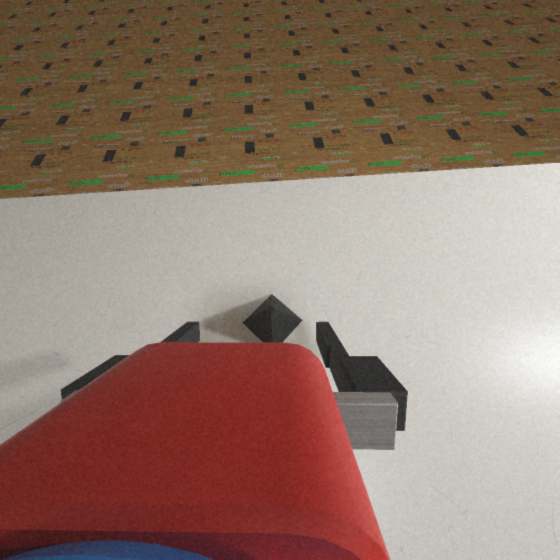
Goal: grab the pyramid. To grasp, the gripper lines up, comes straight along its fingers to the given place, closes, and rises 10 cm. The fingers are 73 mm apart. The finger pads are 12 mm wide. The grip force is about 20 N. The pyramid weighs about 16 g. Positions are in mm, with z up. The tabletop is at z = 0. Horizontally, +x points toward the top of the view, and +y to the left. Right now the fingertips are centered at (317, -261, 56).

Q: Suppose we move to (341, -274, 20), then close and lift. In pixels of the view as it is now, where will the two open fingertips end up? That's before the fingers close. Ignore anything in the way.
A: (234, 312) and (323, 312)

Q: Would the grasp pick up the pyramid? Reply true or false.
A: false
